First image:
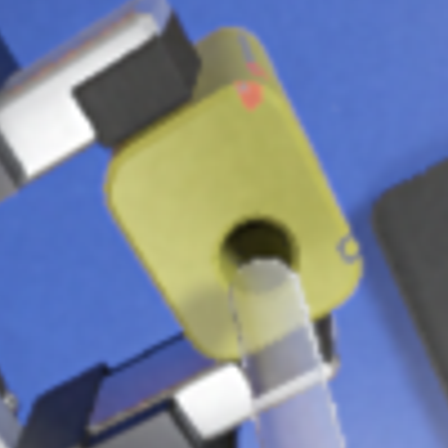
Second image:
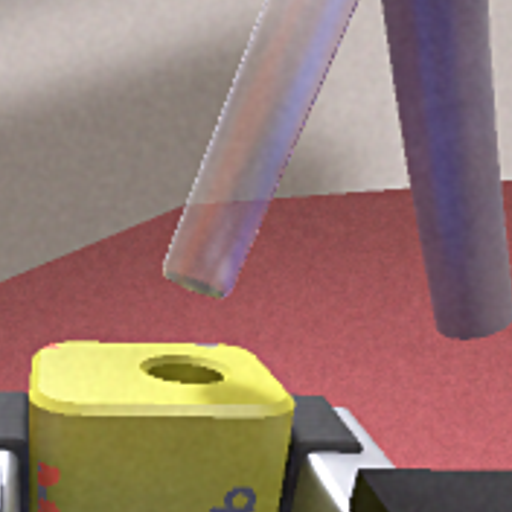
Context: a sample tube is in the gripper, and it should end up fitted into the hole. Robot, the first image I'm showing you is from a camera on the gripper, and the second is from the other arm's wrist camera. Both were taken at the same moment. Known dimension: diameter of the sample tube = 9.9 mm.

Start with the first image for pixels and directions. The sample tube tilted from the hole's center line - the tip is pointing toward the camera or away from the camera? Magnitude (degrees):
toward, 17°

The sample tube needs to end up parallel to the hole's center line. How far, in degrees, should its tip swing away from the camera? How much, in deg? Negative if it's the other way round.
17
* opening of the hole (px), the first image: x=256, y=259
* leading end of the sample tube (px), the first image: x=263, y=287
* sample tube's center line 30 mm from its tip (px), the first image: x=299, y=437
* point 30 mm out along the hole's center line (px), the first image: x=270, y=336
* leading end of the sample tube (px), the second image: x=194, y=284
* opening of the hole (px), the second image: x=185, y=368
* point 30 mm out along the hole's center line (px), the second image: x=206, y=140
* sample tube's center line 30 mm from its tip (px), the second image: x=293, y=44
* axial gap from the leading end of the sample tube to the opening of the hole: 12 mm
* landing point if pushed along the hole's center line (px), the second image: x=186, y=368
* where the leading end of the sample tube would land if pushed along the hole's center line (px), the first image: x=258, y=260
